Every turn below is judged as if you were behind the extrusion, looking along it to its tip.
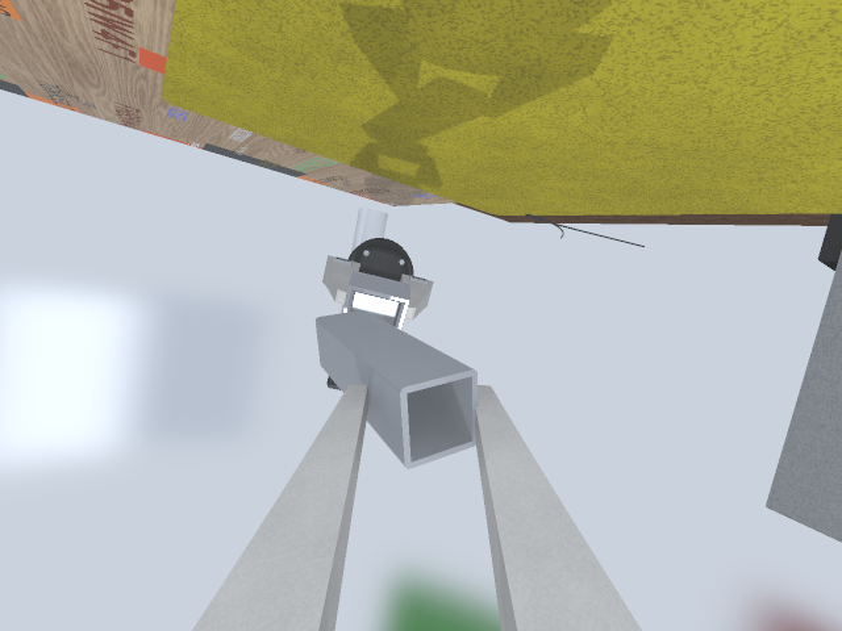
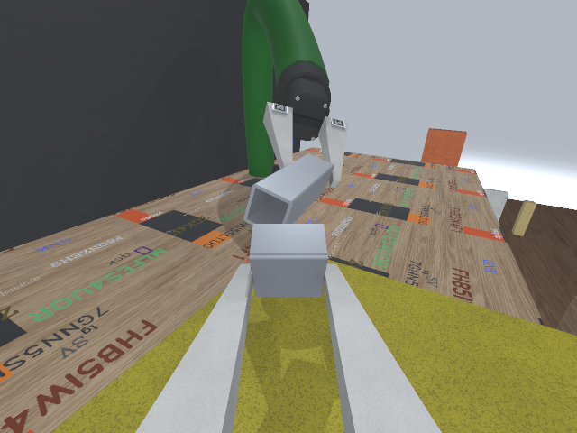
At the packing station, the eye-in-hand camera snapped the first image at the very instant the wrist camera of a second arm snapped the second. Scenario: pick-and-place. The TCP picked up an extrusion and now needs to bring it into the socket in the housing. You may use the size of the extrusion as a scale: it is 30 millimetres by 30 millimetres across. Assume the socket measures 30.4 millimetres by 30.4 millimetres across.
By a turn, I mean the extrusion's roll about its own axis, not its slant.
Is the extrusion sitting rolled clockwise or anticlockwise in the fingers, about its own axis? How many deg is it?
4 degrees anticlockwise
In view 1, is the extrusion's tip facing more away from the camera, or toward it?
Away
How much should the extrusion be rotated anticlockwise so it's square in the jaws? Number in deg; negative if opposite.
-4
